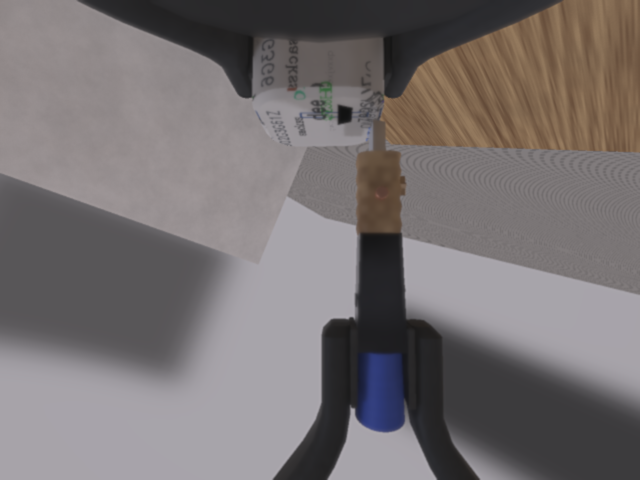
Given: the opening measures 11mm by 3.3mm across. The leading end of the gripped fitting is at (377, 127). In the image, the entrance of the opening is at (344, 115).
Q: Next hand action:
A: Move the gripped fitting 7.3 mm to the left and 4.1 mm nearer to the camera. Then push it straight in.

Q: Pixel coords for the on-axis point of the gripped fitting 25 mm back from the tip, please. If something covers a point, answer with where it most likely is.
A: (377, 234)

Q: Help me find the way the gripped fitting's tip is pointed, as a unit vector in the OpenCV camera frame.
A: [0.01, -1.00, 0.09]

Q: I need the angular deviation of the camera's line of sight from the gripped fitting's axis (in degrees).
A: 68

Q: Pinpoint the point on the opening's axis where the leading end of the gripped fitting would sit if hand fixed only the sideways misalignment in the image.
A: (344, 122)
